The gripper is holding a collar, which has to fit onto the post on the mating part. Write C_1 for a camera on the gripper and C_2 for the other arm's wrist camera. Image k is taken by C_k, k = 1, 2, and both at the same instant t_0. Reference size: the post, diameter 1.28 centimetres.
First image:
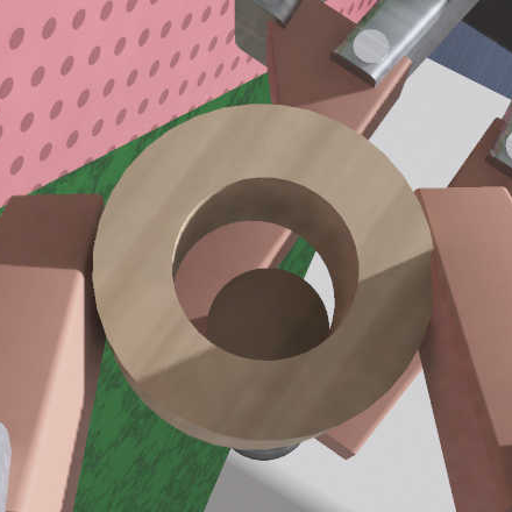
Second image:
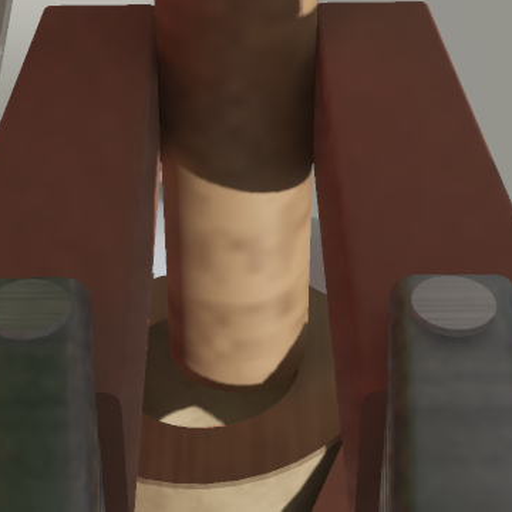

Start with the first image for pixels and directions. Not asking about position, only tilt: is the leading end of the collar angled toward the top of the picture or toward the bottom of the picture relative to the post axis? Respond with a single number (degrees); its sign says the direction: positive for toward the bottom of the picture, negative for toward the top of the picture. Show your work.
Leading end at (253, 299)
10 mm back along its center line: (261, 279)
If it were straight, that would be at (252, 281)
The difference has a component of 1.8 px toward the top of the picture
At about 10.42 px/mm, that's 1.8 / 10.42 = 0.2 mm
Its tail end leans asin(0.2 / 10) = 1° that way, so its leading end points toward the bottom of the picture
Answer: +1

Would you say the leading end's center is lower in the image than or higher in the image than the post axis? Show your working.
Leading end at (253, 299), post at (267, 328)
Gap along the axis ≈ 1.4 mm
Pushed straight on, it lands at (253, 301)
Its miss has a component of 26.3 px toward the top of the picture
Scale that way ≈ 9.47 px/mm
Offset = 26.3 / 9.47 = 2.8 mm
Answer: Higher

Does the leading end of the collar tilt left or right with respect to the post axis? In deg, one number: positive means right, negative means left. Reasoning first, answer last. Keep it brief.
Leading end at (253, 299)
10 mm back along its center line: (261, 279)
If it were straight, that would be at (252, 281)
The difference has a component of 8.4 px right
At about 10.61 px/mm, that's 8.4 / 10.61 = 0.8 mm
Its tail end leans asin(0.8 / 10) = 5° that way, so its leading end points left
Answer: -5
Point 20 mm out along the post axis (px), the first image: (269, 293)
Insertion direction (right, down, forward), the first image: [0.01, 0.16, 0.99]
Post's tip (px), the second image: (238, 343)
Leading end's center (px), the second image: (208, 364)
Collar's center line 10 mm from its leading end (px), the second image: (215, 445)
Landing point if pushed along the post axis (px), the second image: (208, 353)

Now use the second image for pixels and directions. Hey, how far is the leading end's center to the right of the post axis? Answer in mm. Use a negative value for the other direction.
-2.8

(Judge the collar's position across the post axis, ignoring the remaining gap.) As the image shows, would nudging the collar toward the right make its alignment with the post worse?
No

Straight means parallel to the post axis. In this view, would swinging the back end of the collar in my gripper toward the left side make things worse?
No

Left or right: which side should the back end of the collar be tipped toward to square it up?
Left
